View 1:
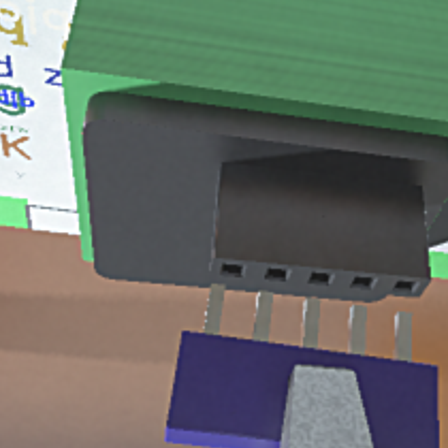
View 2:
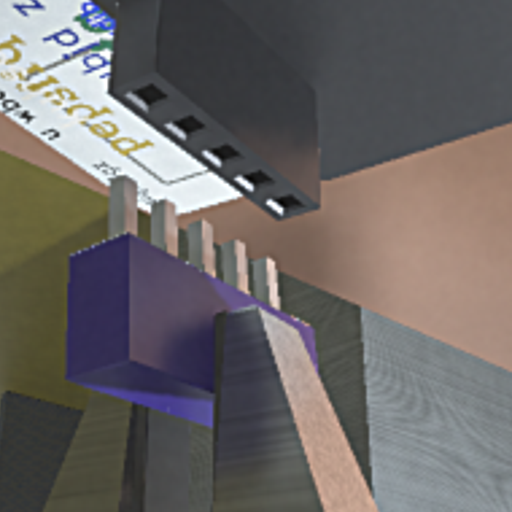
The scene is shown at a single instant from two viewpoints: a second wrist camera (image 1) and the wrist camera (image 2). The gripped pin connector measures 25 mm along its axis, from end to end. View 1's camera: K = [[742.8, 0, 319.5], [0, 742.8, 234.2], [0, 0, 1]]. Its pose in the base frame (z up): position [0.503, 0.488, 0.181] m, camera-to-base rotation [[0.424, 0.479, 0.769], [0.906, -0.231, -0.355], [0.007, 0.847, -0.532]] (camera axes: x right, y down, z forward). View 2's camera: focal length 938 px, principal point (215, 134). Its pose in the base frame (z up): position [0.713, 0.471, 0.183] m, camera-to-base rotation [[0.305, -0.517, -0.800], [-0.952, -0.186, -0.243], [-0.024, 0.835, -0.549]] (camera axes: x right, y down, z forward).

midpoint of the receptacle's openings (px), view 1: (321, 279)
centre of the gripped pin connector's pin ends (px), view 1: (312, 301)
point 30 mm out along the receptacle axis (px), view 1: (322, 444)
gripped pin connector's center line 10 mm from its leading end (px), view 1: (308, 357)
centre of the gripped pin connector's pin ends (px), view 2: (199, 225)
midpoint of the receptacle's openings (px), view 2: (223, 155)
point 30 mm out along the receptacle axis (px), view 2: (218, 372)
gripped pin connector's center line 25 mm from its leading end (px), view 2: (209, 410)
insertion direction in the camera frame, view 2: [0.02, -0.84, 0.55]
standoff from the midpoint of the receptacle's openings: 8 mm
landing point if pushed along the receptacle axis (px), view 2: (201, 176)
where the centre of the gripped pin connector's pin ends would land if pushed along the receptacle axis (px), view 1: (312, 262)

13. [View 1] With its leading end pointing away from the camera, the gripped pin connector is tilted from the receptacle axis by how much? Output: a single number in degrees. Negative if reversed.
-2

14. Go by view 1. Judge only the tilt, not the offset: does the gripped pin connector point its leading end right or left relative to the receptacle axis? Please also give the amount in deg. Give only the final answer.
right, 4°

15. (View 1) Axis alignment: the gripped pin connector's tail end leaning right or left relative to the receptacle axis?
left

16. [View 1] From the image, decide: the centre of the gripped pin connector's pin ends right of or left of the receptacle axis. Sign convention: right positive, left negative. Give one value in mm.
-2

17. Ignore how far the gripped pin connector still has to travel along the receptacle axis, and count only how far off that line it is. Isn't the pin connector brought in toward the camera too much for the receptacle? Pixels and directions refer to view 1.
Yes

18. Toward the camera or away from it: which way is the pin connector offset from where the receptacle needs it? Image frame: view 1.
Toward

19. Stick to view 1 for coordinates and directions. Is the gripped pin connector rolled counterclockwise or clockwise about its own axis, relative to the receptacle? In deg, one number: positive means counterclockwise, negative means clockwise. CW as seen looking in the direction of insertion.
0
